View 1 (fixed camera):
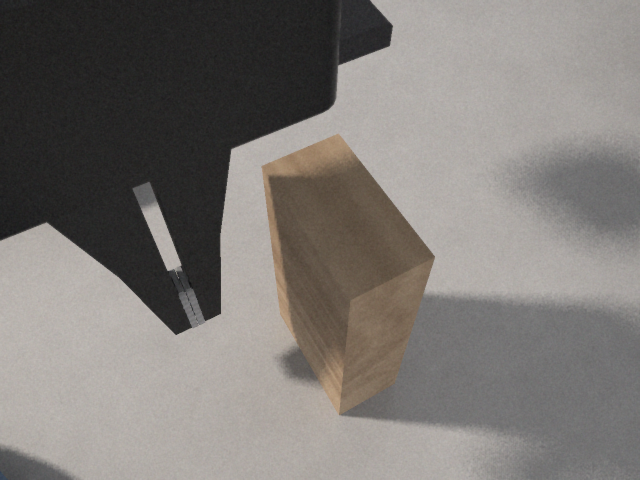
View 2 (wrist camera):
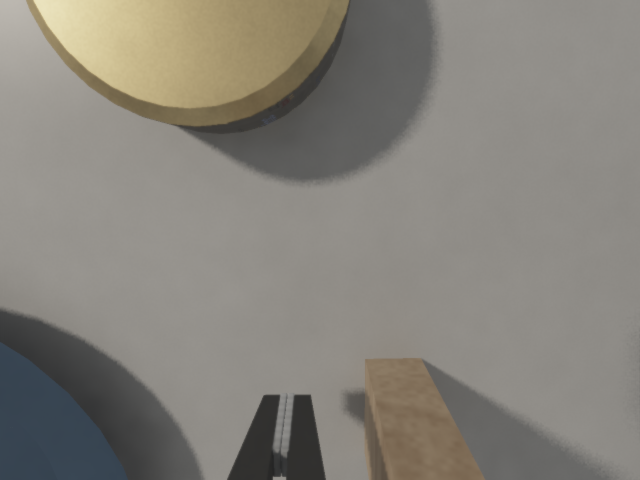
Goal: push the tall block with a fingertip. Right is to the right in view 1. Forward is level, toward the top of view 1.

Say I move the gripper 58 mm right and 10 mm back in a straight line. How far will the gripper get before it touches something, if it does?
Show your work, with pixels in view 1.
Path of the gripper's tip: (193, 314) to (381, 344)
Height above the table: 28 mm to 28 mm
After 18 mm, a finger hits the tall block at (275, 185).
Answer: About 18 mm
